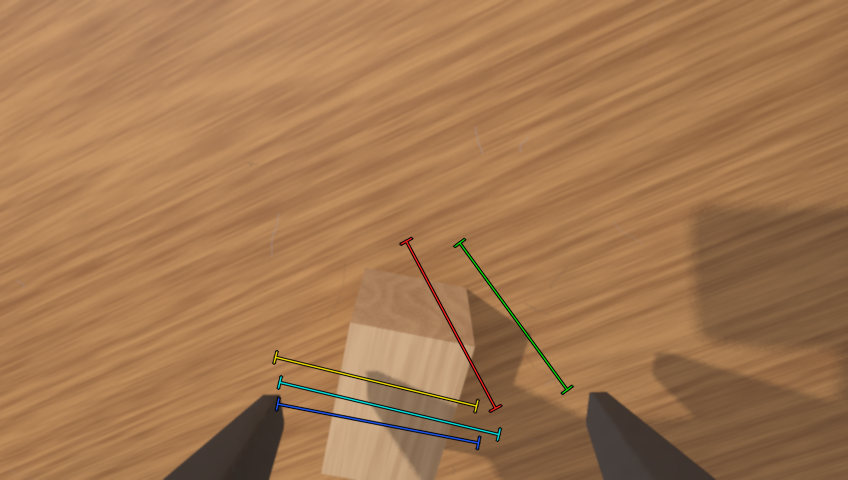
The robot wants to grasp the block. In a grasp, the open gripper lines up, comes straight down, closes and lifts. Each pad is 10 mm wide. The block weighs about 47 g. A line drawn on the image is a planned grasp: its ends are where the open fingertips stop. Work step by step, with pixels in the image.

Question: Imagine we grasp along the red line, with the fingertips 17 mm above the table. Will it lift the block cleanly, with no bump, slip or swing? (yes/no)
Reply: Open fingertips: (406, 241) and (495, 408)
Way in: clear.
The fingers overlap it by 21 mm from their tips.
They meet a corner or a slope.
That's too steep for friction to hold.
Answer: no
